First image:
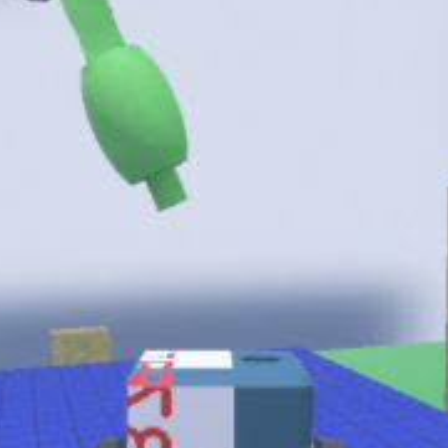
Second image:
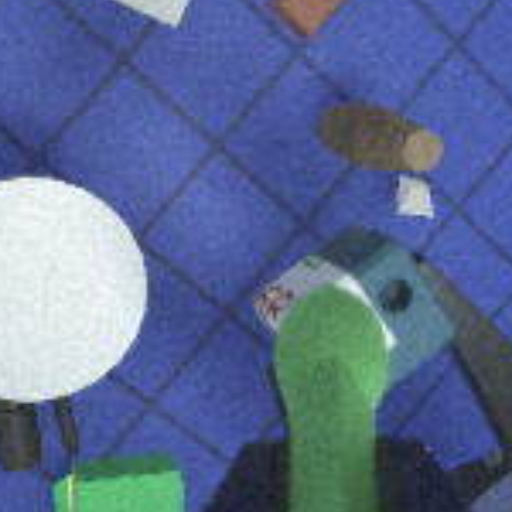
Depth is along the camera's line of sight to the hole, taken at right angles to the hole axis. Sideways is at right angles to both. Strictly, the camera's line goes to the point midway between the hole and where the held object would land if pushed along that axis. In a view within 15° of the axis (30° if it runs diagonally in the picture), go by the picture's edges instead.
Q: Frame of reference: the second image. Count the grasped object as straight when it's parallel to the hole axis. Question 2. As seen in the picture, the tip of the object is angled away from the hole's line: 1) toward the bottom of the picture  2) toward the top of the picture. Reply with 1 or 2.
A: 2
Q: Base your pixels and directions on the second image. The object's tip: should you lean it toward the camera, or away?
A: toward
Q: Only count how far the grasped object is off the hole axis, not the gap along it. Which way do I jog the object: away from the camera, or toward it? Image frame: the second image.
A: away
